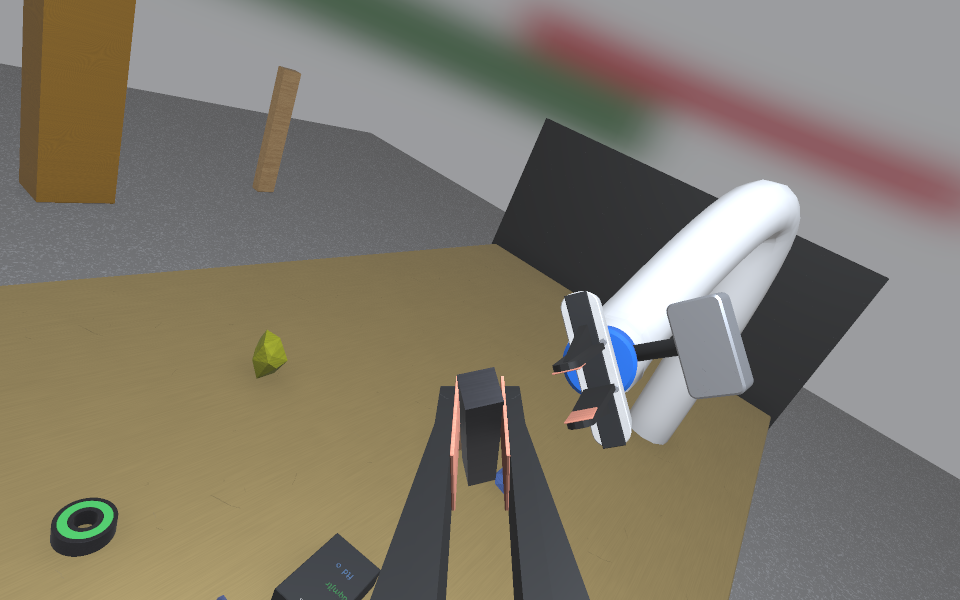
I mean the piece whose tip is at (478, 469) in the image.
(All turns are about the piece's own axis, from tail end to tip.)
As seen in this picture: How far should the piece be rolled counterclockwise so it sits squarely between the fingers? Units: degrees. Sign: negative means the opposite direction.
-14
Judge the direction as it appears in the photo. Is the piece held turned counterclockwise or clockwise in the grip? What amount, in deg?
Counterclockwise, 14°
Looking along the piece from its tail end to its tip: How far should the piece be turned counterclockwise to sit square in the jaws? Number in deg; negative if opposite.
-14
